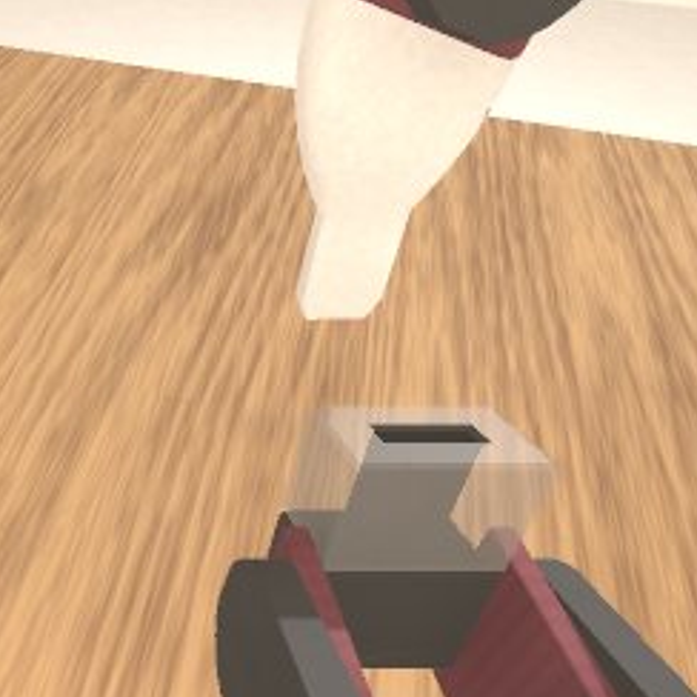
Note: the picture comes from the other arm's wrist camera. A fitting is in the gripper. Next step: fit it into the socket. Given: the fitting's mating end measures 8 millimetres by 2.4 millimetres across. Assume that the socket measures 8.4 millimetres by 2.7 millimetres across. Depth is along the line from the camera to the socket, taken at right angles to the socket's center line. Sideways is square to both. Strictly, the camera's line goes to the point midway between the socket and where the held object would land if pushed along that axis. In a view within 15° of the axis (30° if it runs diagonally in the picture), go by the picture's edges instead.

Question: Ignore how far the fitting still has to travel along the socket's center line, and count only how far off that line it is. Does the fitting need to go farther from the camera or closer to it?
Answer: Closer to the camera, by 17.4 mm.
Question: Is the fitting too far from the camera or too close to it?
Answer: Too far from the camera, by 17.4 mm.
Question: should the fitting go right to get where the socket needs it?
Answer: yes
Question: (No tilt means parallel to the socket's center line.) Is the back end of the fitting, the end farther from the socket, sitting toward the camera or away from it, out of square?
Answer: Toward the camera
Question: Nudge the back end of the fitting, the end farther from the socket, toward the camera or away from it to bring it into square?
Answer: Away from it
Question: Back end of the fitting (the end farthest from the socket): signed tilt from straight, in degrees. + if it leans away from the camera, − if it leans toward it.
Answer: -4°
